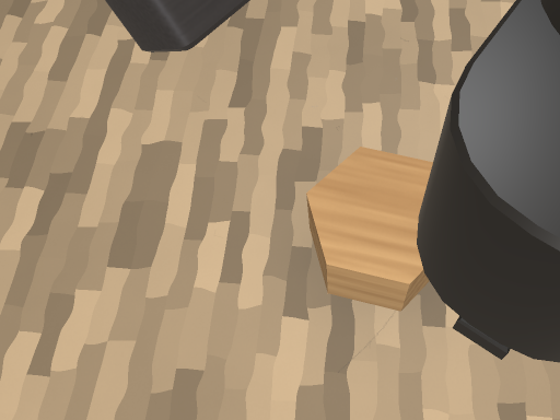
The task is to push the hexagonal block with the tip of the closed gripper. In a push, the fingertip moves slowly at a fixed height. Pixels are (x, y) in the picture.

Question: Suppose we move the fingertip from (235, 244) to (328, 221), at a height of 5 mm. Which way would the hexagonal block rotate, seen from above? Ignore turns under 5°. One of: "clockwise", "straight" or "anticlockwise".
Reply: clockwise
